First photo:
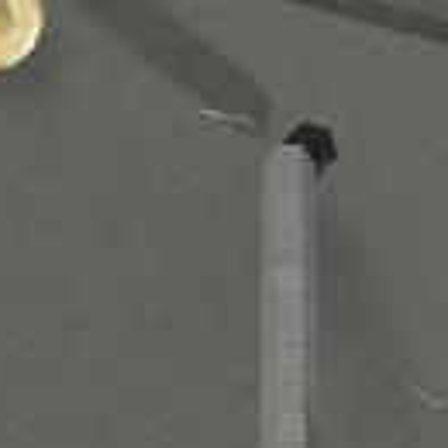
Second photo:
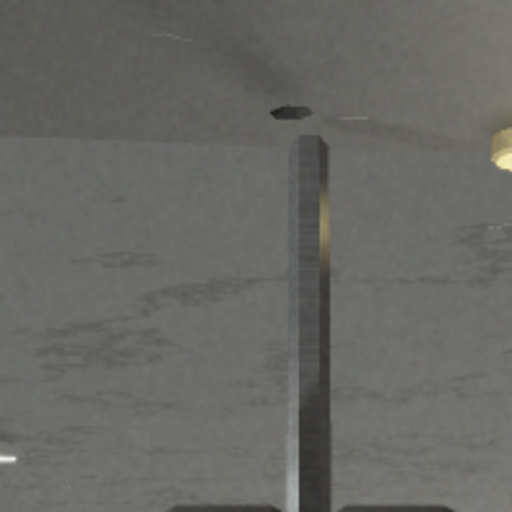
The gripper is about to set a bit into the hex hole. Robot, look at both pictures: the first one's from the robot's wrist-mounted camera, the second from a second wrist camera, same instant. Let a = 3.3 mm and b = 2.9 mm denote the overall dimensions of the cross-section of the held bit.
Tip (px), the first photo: (289, 161)
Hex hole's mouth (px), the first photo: (310, 149)
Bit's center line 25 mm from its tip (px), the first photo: (289, 401)
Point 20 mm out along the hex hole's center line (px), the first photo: (301, 228)
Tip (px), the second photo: (308, 144)
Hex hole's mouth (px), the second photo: (291, 112)
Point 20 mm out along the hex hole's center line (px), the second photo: (300, 350)
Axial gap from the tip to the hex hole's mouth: 2.8 mm
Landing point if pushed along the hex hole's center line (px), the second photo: (307, 111)
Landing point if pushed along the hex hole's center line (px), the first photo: (290, 152)
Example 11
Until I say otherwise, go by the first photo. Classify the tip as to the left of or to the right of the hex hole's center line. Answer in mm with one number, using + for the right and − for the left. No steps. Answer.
-1.4
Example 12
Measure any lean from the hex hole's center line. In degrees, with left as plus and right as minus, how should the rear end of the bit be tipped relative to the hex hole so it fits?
+2°
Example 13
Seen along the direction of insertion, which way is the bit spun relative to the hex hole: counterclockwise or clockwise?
It's spun counterclockwise.
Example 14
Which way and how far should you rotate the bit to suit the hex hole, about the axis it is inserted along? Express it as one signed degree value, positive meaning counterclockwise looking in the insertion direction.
-14°
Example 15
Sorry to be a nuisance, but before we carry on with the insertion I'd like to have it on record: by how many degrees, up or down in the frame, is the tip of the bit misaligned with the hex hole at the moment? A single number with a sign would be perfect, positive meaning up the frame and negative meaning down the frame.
+20°
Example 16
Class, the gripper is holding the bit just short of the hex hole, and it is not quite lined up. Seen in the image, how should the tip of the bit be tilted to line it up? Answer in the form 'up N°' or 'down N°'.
down 20°
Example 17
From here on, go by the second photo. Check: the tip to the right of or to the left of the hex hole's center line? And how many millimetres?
Right, 1.4 mm
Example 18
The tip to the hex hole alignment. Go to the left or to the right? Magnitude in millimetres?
Left, 1.4 mm
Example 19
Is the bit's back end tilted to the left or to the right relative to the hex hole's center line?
Left
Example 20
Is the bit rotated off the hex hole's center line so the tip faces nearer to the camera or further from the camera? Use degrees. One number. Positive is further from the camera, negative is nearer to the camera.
20
